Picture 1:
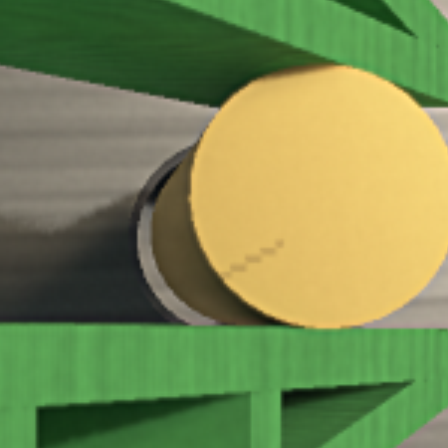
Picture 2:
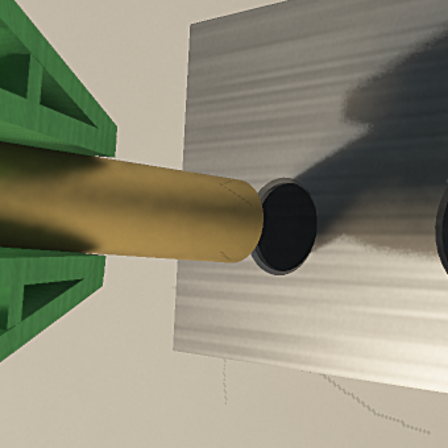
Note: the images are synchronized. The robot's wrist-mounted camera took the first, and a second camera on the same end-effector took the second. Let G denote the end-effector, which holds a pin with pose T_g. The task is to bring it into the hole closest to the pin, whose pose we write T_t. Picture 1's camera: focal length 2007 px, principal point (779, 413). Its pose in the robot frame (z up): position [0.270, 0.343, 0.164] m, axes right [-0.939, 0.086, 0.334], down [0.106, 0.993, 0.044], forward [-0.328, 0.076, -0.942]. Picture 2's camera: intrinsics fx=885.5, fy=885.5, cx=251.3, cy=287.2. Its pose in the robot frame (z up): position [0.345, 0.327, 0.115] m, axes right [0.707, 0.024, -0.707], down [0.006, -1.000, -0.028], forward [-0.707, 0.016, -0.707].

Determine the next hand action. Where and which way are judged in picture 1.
It's lined up and straight, so push it straight in.
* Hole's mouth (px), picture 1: (237, 241)
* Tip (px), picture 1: (243, 235)
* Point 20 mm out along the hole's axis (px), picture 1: (264, 228)
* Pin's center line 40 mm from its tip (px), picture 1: (318, 200)
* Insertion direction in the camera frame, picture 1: [-0.33, -0.04, 0.94]
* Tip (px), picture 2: (233, 221)
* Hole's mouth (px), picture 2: (280, 226)
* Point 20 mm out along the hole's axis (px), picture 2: (171, 214)
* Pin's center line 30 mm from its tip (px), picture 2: (37, 198)
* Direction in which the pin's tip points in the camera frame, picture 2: [0.71, 0.03, 0.71]
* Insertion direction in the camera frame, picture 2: [0.71, 0.03, 0.71]
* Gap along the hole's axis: 10 mm
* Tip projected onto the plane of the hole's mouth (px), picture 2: (282, 226)
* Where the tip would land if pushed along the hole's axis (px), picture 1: (232, 241)
